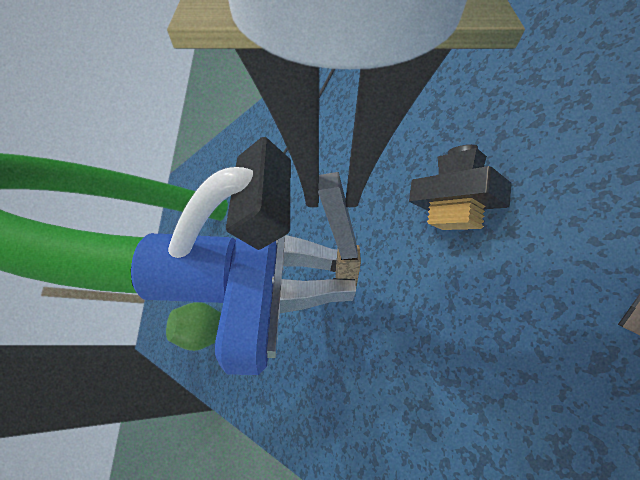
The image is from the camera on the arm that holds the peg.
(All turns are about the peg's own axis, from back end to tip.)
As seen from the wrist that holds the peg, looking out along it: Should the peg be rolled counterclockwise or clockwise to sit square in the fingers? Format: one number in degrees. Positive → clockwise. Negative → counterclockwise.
1
